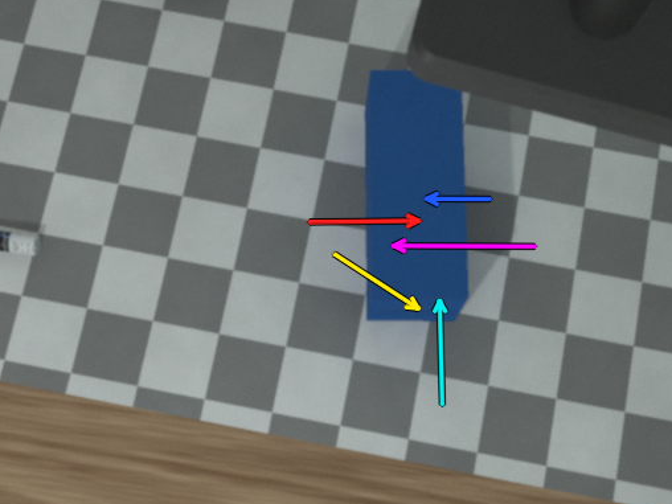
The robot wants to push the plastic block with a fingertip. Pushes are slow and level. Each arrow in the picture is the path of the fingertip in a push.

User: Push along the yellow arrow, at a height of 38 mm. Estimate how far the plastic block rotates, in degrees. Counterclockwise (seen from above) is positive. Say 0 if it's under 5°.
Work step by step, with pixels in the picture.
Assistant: The push goes from (335, 254) to (418, 308).
In the picture, it goes mostly right.
The center of mass is at (413, 197). Projected to the push's height, it's at (416, 185).
The push's line passes below the center of mass.
Pushing right, below the center of mass, turns it counterclockwise.
Answer: 19
